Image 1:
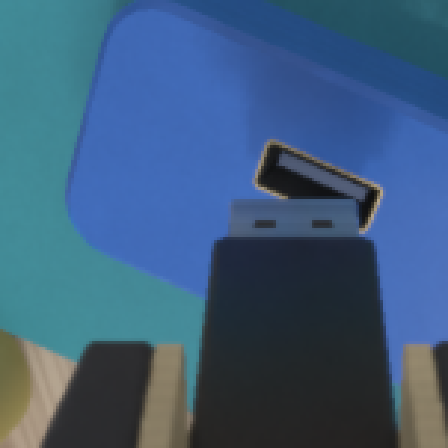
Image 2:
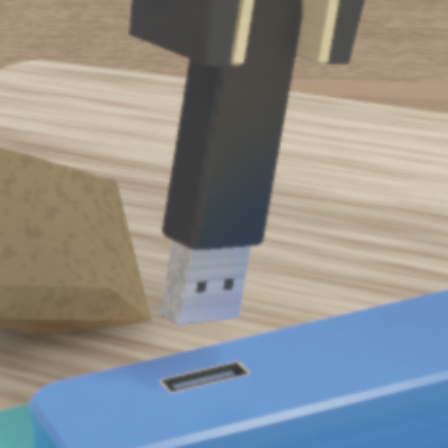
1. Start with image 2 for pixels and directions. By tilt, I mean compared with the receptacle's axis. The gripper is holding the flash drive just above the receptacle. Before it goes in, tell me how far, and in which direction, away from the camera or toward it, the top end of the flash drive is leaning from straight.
5 degrees, away from the camera
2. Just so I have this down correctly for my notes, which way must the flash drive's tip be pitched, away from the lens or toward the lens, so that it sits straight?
Away
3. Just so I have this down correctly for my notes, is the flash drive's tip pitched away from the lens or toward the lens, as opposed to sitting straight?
Toward
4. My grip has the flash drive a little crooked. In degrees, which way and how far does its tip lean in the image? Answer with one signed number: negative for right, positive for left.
14°
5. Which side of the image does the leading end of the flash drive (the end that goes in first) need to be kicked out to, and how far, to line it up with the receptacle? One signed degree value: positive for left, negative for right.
-14°
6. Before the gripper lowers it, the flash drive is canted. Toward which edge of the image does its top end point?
Right
